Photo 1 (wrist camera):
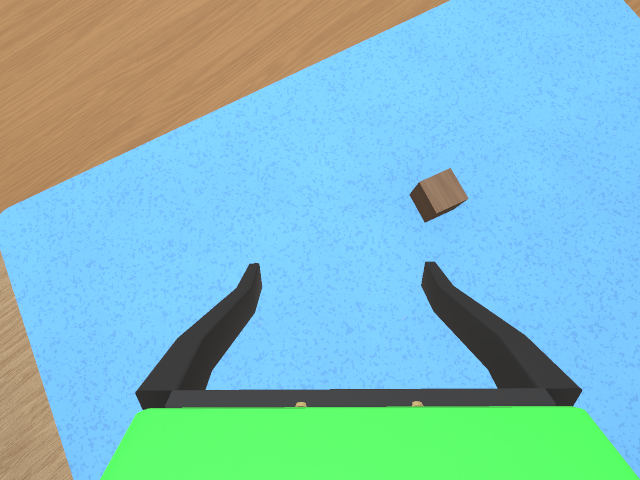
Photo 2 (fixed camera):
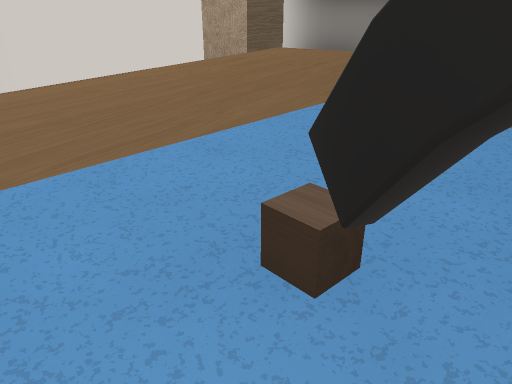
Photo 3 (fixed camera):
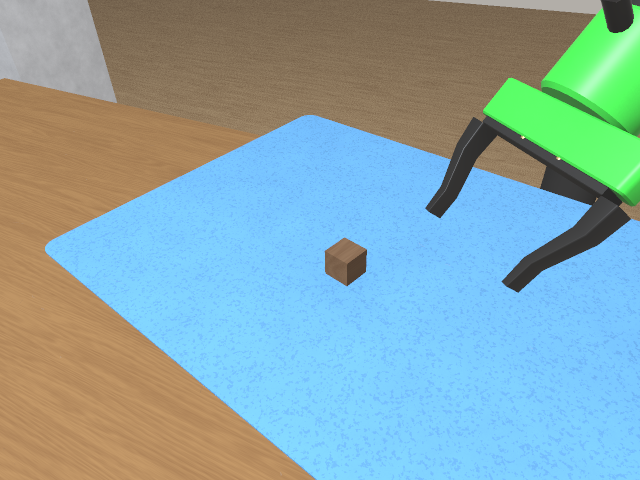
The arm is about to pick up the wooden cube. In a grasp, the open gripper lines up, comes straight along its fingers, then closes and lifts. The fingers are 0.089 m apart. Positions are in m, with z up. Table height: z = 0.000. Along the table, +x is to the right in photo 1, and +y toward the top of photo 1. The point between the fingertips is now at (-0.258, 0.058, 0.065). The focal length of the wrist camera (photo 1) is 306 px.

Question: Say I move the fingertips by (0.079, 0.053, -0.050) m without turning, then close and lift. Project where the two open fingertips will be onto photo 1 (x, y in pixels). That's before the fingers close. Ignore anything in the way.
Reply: (383, 209) and (504, 208)

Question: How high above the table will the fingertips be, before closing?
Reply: 0.015 m

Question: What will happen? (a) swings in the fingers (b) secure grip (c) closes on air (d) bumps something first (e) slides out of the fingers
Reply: b

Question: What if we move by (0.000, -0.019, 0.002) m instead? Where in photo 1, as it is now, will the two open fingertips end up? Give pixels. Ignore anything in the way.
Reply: (259, 310) and (426, 309)

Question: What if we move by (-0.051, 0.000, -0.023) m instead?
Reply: (187, 279) and (330, 277)

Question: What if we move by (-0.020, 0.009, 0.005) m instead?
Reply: (222, 258) and (387, 256)

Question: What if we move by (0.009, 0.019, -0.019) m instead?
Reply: (282, 248) and (425, 246)
